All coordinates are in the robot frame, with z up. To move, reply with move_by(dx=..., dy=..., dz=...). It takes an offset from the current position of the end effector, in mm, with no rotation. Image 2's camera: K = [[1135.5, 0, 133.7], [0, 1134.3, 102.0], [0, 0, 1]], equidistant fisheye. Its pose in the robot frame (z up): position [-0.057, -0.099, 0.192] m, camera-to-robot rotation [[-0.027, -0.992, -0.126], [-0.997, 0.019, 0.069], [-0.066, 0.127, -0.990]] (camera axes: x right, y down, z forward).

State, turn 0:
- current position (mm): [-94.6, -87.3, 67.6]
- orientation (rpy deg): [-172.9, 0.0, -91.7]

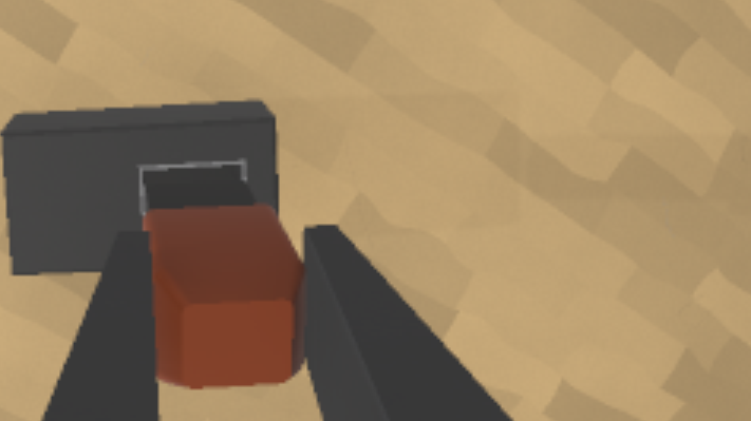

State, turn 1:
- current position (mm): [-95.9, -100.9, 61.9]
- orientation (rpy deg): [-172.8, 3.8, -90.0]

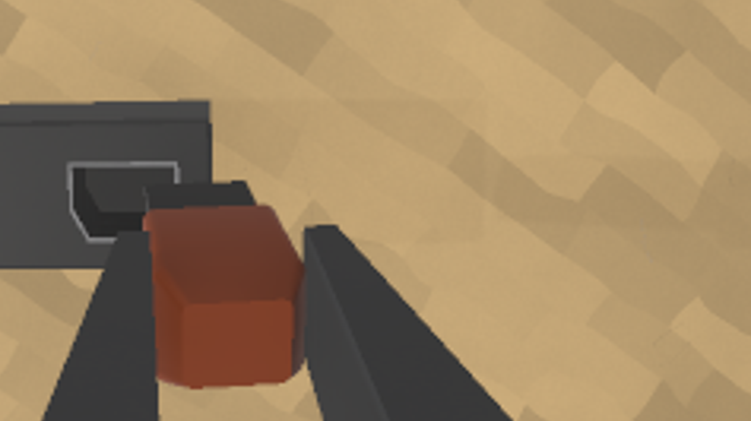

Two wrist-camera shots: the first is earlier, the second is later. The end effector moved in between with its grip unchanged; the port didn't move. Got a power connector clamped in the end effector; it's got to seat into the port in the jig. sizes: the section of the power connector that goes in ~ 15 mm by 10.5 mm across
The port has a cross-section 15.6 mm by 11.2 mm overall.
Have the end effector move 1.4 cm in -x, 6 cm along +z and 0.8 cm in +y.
move_by(dx=-14.0, dy=8.0, dz=60.0)
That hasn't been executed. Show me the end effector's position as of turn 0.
[-94.6, -87.3, 67.6]
